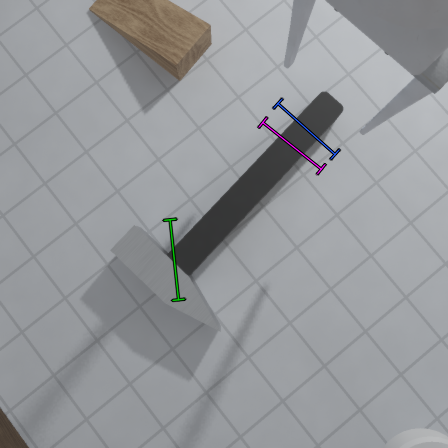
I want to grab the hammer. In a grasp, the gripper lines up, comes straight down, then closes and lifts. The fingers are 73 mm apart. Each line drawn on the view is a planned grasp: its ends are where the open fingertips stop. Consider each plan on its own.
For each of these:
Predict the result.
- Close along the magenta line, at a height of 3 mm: It swings in the fingers, since they grip too far from its center of mass.
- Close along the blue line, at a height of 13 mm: It swings in the fingers, since they grip too far from its center of mass.
